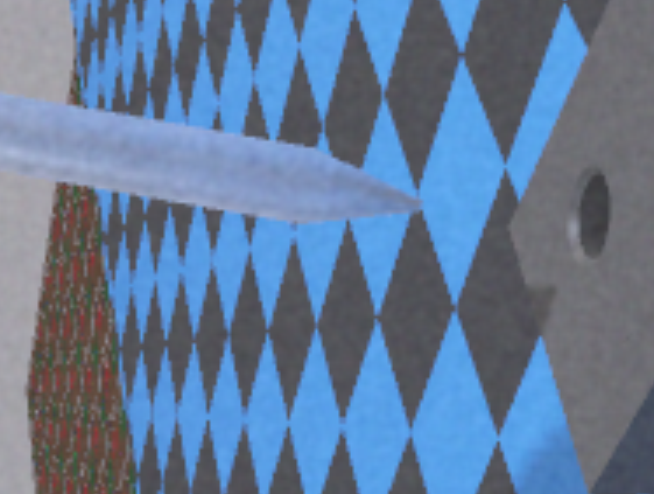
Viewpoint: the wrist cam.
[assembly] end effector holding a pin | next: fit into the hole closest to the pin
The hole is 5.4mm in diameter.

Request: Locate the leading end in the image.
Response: (420, 206)

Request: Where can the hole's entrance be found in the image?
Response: (588, 216)

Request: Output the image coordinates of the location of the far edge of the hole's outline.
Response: (571, 215)

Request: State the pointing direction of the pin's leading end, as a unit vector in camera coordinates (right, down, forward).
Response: [0.99, 0.17, 0.00]

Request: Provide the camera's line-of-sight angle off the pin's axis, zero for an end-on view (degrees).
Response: 78.9°

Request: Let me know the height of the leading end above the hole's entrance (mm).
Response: 11.0 mm

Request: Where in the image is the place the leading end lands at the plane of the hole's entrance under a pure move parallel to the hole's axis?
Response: (588, 213)

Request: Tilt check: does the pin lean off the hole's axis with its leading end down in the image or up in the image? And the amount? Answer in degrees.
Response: Down, 7.4°

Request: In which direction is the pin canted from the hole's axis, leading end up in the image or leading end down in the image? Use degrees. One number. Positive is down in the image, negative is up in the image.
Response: 7.4

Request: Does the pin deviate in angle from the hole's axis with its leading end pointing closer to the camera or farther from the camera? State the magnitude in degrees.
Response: Closer, 7.3°

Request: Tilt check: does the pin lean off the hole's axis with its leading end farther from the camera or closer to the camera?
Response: Closer
